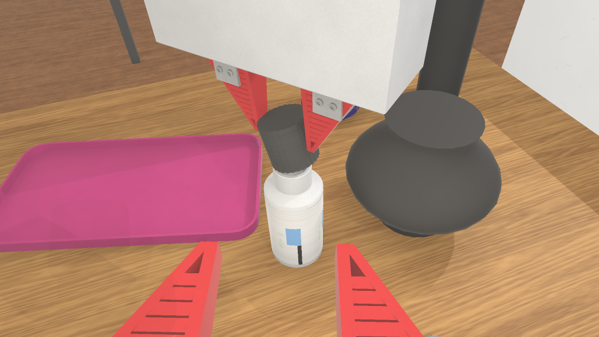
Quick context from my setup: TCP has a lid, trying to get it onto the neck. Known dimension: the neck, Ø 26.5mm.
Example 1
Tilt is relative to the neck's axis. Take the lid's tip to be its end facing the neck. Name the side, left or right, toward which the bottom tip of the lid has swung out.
right

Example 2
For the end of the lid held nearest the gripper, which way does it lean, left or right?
left

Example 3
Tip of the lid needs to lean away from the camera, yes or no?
Yes

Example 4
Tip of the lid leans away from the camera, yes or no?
No

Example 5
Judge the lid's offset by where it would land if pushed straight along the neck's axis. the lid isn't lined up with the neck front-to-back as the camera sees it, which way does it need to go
back, away from the camera

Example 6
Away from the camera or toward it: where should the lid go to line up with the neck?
Away from it

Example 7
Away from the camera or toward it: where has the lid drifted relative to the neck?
Toward it

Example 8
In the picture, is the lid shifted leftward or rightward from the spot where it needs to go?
It's shifted rightward.

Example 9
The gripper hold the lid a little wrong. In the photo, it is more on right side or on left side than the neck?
Right side

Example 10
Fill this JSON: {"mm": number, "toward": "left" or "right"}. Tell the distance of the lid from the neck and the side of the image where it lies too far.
{"mm": 3, "toward": "right"}
